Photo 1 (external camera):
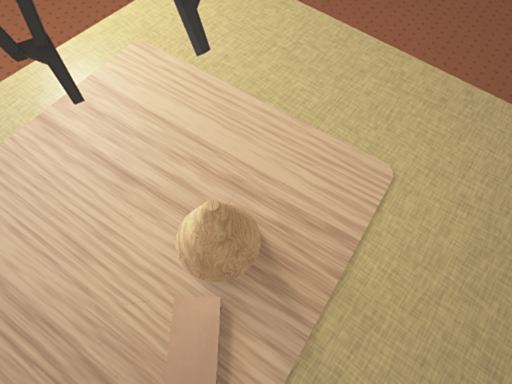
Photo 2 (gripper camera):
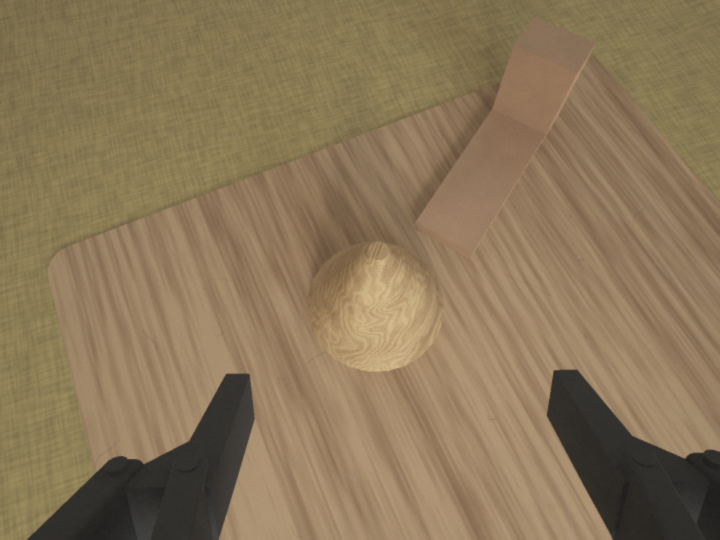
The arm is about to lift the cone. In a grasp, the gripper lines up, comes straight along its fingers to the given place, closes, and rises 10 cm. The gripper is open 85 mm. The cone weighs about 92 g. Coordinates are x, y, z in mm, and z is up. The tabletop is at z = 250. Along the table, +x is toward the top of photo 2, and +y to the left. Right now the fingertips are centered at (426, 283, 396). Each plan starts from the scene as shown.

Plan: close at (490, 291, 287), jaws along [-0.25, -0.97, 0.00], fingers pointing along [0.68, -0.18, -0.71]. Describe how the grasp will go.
It slips out of the fingers as they lift.

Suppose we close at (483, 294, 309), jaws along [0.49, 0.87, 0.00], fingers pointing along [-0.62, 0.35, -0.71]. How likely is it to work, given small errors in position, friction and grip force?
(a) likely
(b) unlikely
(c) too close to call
c

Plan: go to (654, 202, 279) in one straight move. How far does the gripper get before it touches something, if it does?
About 223 mm
